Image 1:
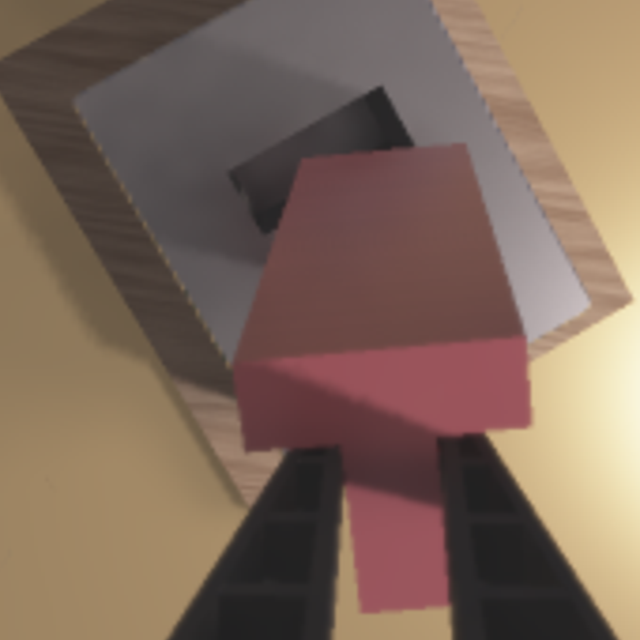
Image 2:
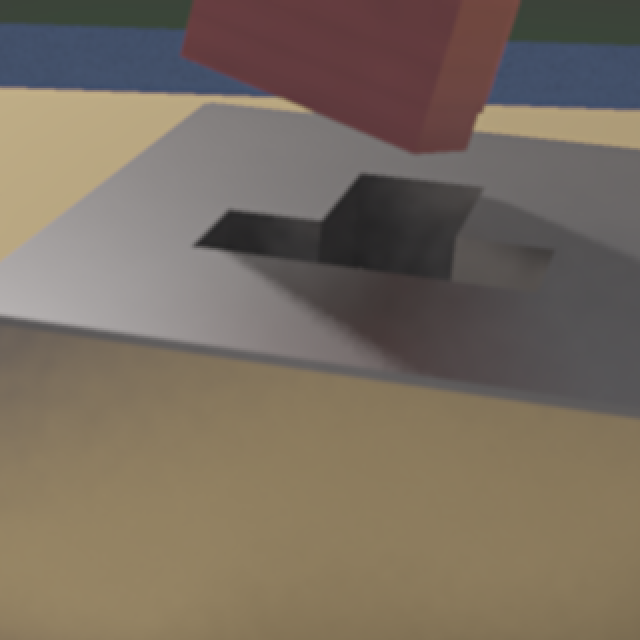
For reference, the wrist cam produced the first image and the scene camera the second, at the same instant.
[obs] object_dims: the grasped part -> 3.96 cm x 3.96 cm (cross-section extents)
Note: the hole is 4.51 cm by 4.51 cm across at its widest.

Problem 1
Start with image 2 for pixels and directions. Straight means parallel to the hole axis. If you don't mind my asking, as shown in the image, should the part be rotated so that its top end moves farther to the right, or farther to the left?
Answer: Its top end should move 11.6° farther to the left.

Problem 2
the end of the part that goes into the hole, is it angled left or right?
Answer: left

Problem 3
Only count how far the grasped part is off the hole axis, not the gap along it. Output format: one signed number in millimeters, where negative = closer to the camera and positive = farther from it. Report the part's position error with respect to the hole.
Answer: 9.6

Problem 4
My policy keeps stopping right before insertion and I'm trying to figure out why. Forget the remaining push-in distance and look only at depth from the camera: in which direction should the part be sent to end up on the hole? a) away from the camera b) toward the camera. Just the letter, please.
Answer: b

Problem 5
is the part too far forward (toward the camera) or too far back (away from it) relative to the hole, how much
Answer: too far back, 9.6 mm

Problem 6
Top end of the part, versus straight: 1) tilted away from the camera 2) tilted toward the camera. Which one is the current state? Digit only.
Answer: 1

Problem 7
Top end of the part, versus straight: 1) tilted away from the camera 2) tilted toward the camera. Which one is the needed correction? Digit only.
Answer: 2

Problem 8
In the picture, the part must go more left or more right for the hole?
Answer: More right

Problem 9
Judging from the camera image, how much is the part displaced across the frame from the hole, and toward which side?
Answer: 4.3 mm toward the left
